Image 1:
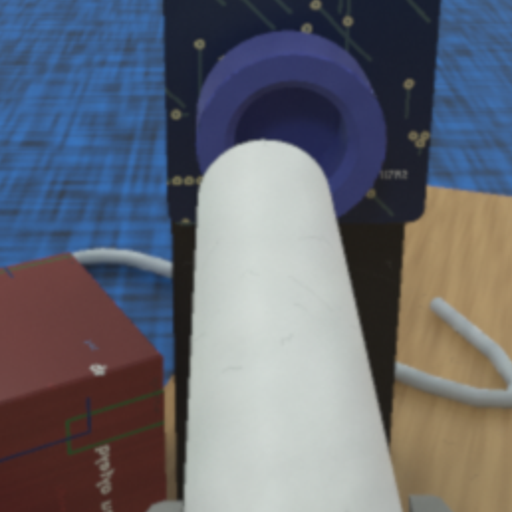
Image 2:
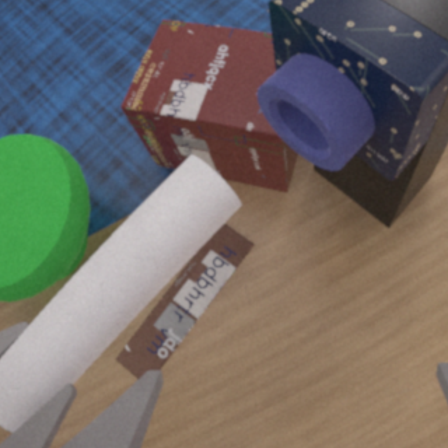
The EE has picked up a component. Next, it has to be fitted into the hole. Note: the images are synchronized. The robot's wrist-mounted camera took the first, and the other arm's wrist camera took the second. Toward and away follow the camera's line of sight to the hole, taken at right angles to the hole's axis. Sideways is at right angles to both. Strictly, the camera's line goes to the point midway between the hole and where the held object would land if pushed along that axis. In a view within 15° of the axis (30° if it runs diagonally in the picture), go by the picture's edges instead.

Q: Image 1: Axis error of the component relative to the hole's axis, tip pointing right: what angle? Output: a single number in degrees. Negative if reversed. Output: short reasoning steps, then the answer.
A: Tip at [264, 201]
50 mm back along its center line: [279, 371]
If it were straight, that would be at [283, 365]
The difference has a component of 5.4 px left
At about 7.93 px/mm, that's 5.4 / 7.93 = 0.7 mm
Its tail end leans asin(0.7 / 50) = 1° that way, so its tip points right
=> +1

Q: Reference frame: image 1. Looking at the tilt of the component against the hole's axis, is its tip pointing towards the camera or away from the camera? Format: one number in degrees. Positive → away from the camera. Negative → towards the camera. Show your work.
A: If it were straight, the component would be seen about 25° from end-on
It's seen about 26° from end-on
Its tail end leans 26 - 25 = 1° away from the camera, so its tip points towards the camera
=> -1

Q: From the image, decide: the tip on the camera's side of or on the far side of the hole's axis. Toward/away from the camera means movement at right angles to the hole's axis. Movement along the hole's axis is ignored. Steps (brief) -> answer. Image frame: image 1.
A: Image 1: tip at [264, 201], hole at [292, 145]
Image 2: tip at [215, 180], hole at [298, 129]
Let g be the gap along the axis, d the offset away from image 1's camera, and s the offset to the right in image 1
s ≈ -6.7 mm
In image 1 it looks 8.5 mm out along the axis: 0.37 g + 0.93 d + 0.04 s = 8.5
In image 2 it looks 29.5 mm out along the axis: 0.93 g + 0.31 d - 0.19 s = 29.5
Solving: g = 31.4 mm, d = -3.1 mm
=> Camera's side
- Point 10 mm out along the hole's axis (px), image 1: [295, 164]
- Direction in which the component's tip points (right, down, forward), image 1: [-0.06, -0.38, 0.92]
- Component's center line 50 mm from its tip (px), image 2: [104, 296]
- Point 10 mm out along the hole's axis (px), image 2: [278, 150]
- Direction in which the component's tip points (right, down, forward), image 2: [0.67, -0.71, 0.22]
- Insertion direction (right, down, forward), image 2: [0.66, -0.71, 0.24]
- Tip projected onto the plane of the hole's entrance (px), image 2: [282, 114]
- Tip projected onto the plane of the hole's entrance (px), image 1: [256, 135]

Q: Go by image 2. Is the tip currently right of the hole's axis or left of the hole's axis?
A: Left

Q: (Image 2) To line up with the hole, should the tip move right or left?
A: Right
